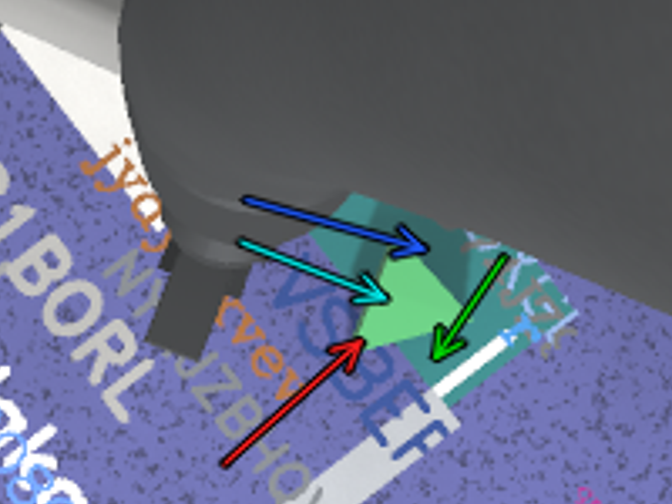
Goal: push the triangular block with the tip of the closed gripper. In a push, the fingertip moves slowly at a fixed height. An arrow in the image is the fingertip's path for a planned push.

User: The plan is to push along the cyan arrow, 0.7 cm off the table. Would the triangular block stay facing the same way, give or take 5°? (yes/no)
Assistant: yes
